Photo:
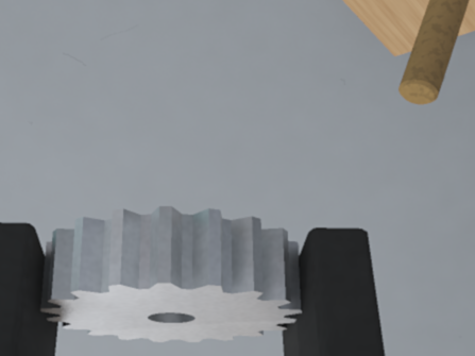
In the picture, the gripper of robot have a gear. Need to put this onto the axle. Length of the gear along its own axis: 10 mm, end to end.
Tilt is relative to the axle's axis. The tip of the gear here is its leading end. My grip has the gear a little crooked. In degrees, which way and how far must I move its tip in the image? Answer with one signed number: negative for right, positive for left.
-22°
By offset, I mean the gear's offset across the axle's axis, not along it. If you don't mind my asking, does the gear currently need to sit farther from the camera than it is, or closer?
closer
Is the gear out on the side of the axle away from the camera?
Yes
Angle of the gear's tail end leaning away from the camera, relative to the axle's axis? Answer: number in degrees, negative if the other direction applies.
+1
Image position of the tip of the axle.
(417, 94)
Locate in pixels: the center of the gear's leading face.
(172, 253)
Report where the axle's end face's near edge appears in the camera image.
(423, 85)
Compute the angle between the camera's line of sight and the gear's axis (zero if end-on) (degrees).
72
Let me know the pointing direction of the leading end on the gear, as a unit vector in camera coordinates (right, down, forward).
[0.02, -0.94, 0.33]
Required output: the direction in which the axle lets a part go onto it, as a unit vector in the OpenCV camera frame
[0.38, -0.87, 0.31]
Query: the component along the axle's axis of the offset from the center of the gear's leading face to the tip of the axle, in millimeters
36.2
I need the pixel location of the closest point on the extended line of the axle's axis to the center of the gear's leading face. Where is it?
(344, 310)
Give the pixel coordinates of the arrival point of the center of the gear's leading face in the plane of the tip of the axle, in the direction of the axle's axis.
(258, 57)
